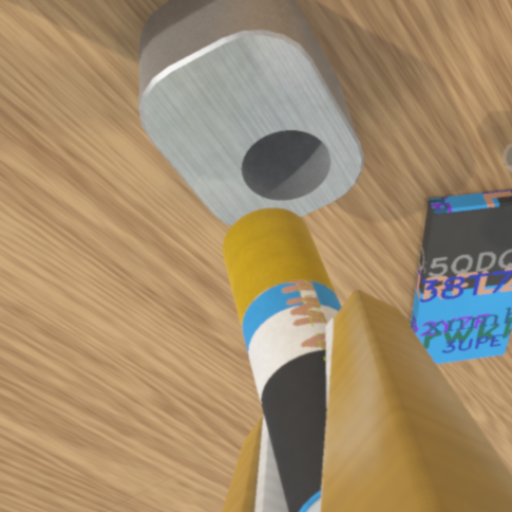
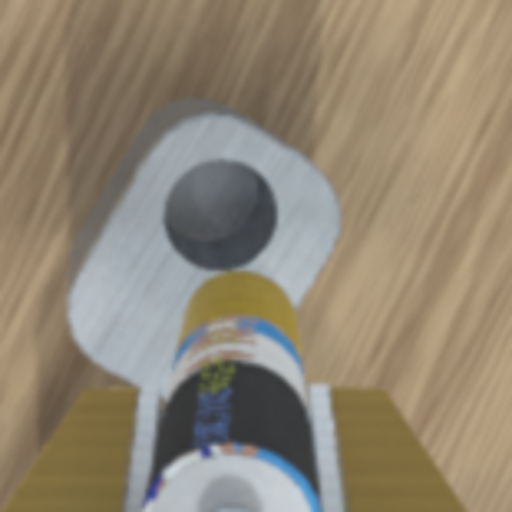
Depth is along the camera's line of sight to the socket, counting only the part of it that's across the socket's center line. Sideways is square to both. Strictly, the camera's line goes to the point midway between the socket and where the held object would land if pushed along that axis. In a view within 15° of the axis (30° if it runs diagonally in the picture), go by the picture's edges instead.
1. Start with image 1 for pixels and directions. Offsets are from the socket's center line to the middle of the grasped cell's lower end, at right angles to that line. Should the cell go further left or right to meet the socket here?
right
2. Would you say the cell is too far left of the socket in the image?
Yes
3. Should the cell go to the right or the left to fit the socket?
It should go to the right.
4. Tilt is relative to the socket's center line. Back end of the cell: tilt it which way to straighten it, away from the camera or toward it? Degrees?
Away from the camera, 7°
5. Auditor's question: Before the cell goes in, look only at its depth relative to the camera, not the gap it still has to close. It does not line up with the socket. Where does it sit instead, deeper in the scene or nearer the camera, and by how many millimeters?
Nearer the camera, 5.9 mm
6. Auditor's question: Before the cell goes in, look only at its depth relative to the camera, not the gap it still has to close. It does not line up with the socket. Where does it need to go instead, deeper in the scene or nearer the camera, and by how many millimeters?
Deeper in the scene, 5.9 mm
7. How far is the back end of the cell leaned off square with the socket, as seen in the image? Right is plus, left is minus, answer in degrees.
6°
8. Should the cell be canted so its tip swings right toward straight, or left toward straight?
Right
